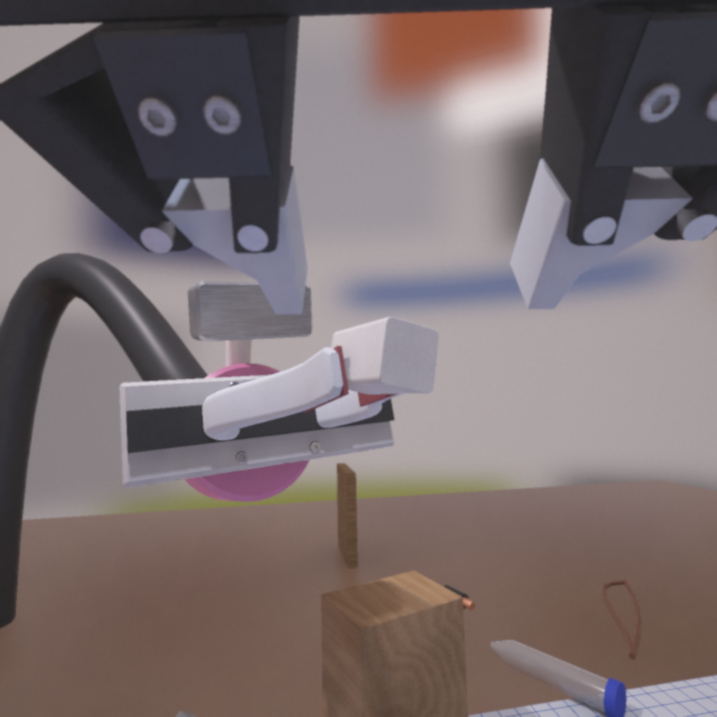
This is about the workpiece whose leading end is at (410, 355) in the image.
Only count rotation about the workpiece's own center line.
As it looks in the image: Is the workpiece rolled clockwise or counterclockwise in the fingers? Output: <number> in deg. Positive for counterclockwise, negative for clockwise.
-13

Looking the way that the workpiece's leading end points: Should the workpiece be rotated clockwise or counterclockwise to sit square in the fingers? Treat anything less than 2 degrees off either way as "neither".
Clockwise

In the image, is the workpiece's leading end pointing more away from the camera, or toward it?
Toward
